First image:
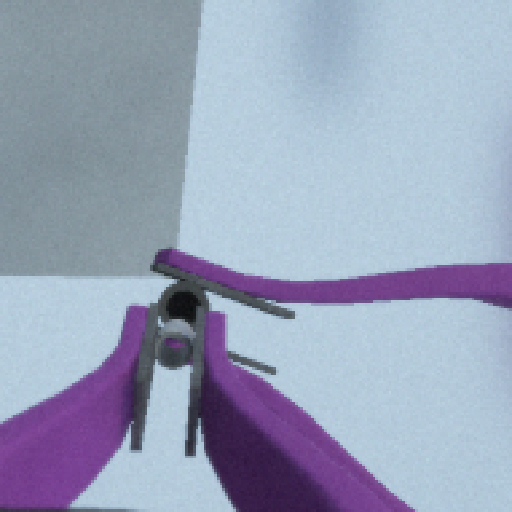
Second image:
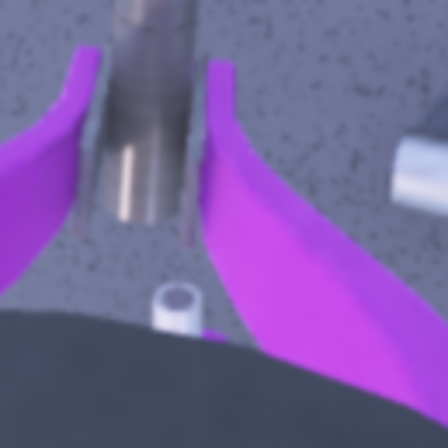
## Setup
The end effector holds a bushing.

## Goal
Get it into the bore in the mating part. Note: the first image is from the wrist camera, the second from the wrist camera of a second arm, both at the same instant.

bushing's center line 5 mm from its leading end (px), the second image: [178, 328]
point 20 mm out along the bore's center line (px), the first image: [186, 307]
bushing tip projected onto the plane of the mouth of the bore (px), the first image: [175, 334]

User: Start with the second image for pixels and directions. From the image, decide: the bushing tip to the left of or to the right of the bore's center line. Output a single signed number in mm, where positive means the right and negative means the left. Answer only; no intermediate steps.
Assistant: 5.5

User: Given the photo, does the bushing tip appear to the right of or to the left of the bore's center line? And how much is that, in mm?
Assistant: right, 5.5 mm
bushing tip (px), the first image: [176, 336]
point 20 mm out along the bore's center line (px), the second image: [134, 326]
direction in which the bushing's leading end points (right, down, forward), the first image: [0.04, 0.06, 1.00]
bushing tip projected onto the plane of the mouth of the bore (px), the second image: [184, 204]
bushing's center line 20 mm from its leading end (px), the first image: [173, 349]
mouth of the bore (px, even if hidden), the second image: [143, 200]
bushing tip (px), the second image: [177, 297]
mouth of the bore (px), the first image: [183, 307]

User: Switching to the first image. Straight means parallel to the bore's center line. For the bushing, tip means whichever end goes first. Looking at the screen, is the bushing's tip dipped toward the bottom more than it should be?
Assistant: No

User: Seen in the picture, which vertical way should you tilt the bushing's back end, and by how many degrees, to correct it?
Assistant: Up, 4°

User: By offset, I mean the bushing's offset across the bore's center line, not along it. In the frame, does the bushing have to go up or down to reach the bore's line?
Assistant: It has to go up in the frame.

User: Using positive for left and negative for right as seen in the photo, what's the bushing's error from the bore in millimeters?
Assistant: +1.7 mm
